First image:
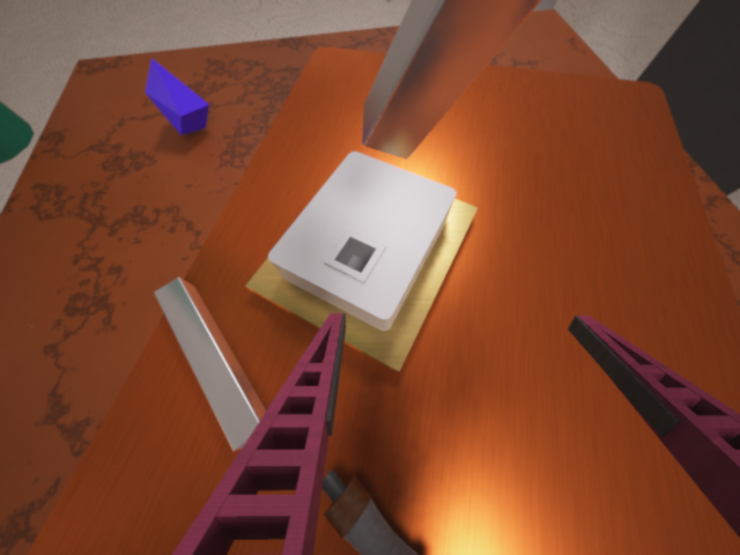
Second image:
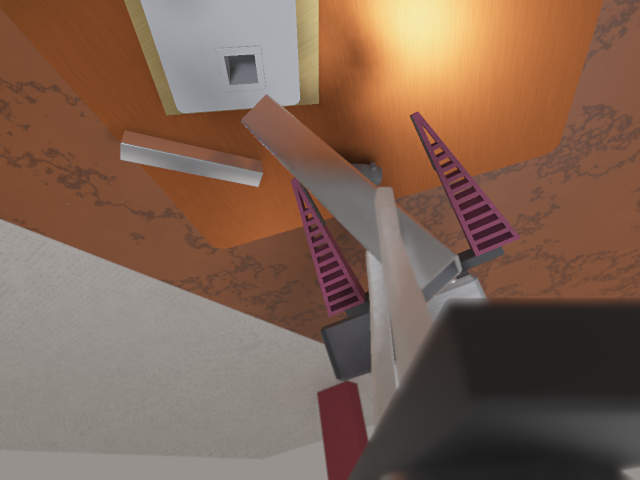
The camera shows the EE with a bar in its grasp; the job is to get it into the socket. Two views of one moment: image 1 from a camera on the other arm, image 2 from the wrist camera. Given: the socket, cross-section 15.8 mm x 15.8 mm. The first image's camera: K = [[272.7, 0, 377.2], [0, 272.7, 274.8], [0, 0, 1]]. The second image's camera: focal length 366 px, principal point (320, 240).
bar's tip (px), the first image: (386, 131)
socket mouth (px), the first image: (355, 254)
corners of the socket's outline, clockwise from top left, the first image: (350, 236), (376, 248), (361, 273), (334, 259)
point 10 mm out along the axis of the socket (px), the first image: (353, 243)
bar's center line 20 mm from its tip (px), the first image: (423, 72)
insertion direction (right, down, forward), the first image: [0.01, 0.42, 0.91]
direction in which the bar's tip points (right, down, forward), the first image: [-0.40, 0.20, 0.90]
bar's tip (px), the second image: (263, 119)
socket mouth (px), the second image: (241, 70)
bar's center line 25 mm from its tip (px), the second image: (296, 149)
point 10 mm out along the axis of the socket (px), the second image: (241, 79)
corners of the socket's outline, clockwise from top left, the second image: (223, 56), (254, 54), (258, 83), (229, 85)
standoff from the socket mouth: 65 mm
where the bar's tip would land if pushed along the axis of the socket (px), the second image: (258, 47)
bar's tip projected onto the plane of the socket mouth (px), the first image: (384, 245)
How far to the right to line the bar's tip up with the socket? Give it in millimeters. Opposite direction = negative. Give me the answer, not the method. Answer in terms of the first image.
-15
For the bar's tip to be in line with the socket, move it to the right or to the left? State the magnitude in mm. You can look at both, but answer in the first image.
15 mm left
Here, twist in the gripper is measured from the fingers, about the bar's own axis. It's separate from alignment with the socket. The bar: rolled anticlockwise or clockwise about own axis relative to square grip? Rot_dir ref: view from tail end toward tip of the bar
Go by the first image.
anticlockwise
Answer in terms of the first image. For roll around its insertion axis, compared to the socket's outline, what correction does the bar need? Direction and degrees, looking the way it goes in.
Clockwise 29°
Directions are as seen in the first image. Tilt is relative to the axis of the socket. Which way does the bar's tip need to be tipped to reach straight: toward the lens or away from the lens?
Toward the lens, by 14°.
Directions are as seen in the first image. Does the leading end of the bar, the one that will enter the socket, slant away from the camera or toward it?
away
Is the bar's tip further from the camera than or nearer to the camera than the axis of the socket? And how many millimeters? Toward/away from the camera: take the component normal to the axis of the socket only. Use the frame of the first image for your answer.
4 mm further
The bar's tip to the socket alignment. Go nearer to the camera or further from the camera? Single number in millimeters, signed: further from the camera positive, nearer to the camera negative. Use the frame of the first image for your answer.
-4
